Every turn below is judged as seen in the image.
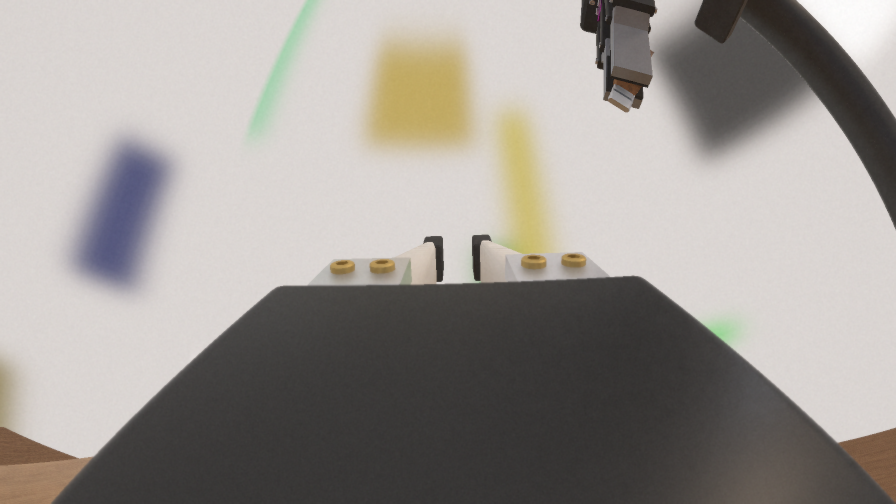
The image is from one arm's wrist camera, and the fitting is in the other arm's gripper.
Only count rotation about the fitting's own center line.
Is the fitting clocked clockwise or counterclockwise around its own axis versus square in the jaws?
clockwise
